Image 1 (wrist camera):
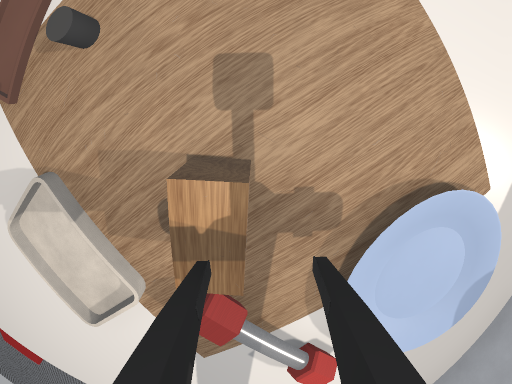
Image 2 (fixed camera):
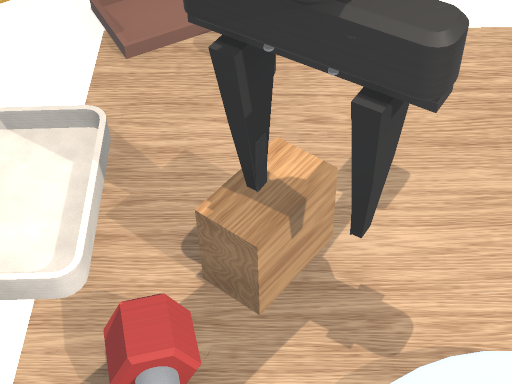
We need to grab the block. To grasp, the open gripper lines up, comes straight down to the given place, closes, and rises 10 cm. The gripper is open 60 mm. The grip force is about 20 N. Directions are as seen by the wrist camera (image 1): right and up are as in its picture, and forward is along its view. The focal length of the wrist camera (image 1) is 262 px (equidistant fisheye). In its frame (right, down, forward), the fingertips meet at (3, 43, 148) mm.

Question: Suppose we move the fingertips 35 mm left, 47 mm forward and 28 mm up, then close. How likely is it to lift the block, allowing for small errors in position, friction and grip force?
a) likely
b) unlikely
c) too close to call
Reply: a

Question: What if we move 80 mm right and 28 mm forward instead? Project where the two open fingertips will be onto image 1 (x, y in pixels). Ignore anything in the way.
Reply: (330, 254) and (403, 246)

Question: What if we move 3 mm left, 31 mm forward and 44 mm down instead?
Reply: (216, 310) and (297, 308)

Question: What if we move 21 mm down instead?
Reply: (211, 300) and (310, 296)

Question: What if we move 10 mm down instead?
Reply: (211, 282) and (311, 279)

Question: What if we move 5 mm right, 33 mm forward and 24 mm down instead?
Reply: (226, 285) and (309, 282)

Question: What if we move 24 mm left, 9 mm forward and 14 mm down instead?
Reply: (177, 282) and (271, 281)
